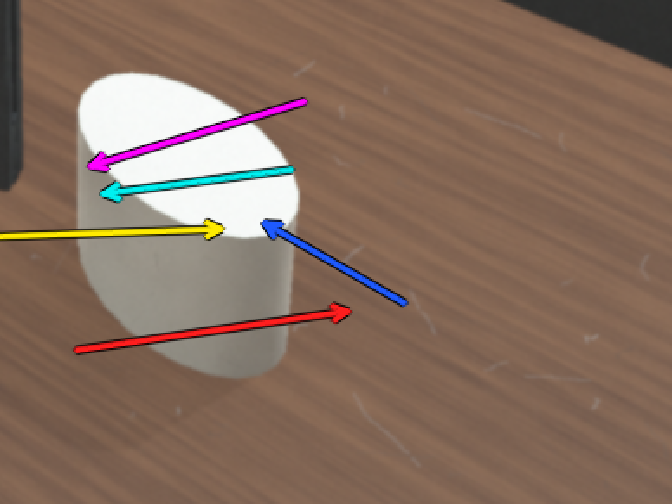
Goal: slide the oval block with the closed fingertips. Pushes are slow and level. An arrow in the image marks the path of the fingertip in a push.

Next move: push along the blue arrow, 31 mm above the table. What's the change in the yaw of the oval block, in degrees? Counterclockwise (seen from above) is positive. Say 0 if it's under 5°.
0
